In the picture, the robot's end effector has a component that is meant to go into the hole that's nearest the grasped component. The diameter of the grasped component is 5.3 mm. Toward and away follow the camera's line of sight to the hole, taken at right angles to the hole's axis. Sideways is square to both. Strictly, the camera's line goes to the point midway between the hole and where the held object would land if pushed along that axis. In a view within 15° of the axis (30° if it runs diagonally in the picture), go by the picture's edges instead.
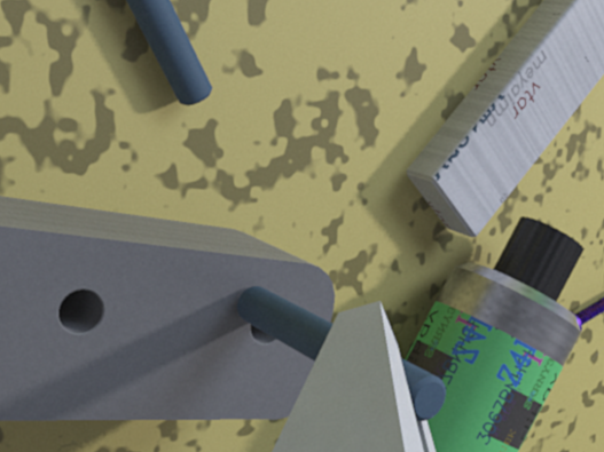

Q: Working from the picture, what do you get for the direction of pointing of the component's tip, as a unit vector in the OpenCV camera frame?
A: [-0.59, -0.34, 0.73]

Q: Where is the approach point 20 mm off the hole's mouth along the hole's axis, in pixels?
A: [349, 371]

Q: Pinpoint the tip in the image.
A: [252, 303]

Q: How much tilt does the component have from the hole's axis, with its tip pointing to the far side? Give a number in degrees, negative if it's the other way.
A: 2

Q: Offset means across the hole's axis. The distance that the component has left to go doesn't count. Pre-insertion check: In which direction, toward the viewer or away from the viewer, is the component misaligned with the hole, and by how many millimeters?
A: Toward the viewer, 4.4 mm

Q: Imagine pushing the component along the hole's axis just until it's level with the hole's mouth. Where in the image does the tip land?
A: [251, 302]

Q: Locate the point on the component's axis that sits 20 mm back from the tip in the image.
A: [329, 345]

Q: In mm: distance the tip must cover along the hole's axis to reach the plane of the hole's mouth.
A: 0.2 mm

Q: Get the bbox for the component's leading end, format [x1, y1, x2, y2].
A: [238, 288, 265, 318]

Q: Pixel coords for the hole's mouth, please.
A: [268, 325]
